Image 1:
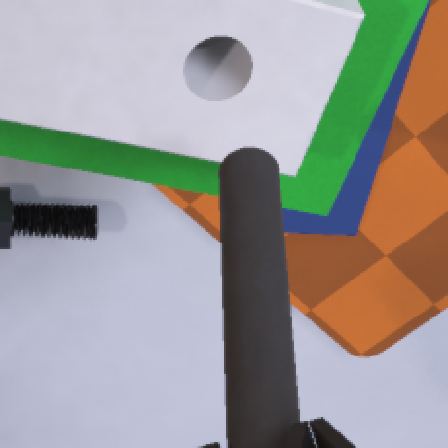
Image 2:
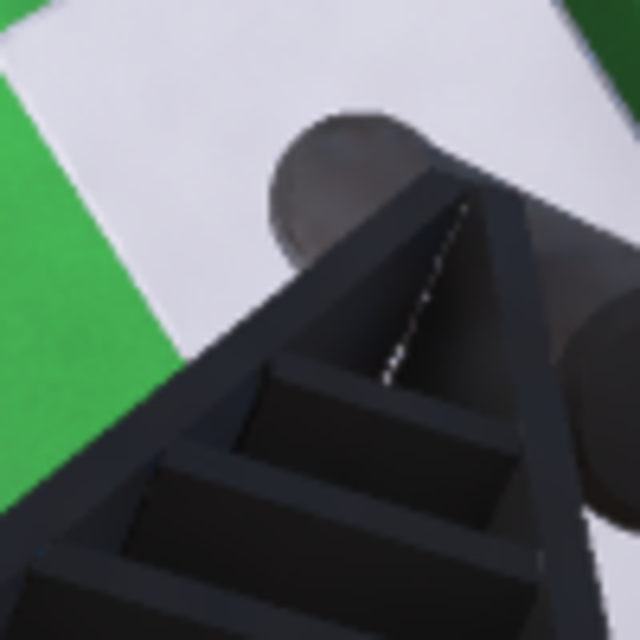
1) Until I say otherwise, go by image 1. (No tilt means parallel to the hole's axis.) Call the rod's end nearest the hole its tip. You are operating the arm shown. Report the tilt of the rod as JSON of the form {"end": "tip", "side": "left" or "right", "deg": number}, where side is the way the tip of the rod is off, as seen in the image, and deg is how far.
{"end": "tip", "side": "right", "deg": 8}
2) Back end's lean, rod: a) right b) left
b
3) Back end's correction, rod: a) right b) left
a
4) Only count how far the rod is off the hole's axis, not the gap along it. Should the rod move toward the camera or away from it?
toward
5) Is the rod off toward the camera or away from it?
away
